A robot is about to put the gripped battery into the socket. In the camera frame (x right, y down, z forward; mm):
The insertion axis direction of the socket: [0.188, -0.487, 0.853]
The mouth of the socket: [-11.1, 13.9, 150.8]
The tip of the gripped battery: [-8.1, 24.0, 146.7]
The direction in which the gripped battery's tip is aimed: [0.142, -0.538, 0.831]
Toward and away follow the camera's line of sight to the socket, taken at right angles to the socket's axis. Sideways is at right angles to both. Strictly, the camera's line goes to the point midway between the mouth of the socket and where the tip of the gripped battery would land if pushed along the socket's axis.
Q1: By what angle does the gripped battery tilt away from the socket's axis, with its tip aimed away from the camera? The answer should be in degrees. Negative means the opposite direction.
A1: -2
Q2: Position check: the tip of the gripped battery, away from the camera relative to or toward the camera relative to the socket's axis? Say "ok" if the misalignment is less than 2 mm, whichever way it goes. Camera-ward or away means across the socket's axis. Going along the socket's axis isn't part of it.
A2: away
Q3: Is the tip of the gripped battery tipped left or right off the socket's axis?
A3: left
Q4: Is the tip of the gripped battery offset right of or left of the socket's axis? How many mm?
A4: right, 6.6 mm
